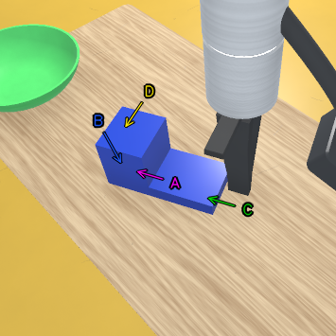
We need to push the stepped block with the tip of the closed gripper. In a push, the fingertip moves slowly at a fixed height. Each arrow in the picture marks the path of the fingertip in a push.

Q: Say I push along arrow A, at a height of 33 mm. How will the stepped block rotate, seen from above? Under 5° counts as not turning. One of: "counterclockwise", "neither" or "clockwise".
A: clockwise
